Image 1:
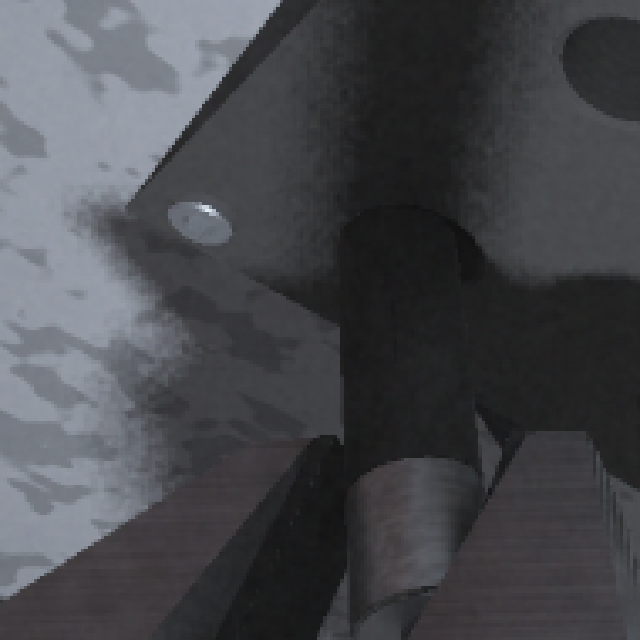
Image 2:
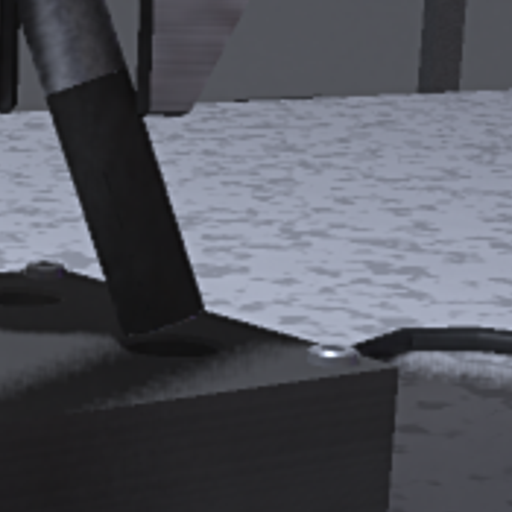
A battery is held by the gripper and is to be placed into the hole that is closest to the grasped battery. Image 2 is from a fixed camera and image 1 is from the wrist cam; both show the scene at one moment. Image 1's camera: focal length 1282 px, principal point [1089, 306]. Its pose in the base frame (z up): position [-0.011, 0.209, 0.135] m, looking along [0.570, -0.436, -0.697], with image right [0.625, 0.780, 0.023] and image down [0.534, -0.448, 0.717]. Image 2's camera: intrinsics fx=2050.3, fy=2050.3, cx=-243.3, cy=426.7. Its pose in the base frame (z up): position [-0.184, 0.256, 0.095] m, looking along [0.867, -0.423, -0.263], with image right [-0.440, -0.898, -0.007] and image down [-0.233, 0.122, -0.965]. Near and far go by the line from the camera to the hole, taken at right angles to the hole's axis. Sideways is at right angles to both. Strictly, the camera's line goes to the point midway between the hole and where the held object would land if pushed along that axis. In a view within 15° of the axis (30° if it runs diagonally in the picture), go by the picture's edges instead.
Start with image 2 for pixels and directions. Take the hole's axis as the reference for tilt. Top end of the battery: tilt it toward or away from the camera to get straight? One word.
toward
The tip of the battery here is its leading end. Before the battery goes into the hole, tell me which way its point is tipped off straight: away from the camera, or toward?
Toward
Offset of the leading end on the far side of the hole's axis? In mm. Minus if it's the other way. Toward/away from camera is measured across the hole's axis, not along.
-4.7
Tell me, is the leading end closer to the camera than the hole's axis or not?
yes
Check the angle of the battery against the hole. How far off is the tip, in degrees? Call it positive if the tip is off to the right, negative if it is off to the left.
+20°
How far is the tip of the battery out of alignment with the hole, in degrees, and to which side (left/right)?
20 degrees, right
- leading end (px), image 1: [397, 242]
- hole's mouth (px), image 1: [418, 251]
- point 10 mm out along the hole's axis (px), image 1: [384, 321]
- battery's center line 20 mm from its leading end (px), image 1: [409, 396]
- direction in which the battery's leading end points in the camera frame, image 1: [-0.37, -0.72, 0.59]
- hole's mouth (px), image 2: [172, 345]
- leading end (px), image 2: [164, 323]
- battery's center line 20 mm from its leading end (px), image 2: [114, 168]
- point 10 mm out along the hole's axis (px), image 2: [175, 266]
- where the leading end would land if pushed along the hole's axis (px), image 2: [163, 353]
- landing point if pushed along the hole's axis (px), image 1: [410, 217]
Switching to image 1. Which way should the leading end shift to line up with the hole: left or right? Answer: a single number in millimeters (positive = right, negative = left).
2.1
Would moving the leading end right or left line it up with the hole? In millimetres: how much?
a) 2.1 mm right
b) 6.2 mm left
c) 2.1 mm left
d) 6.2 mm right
a
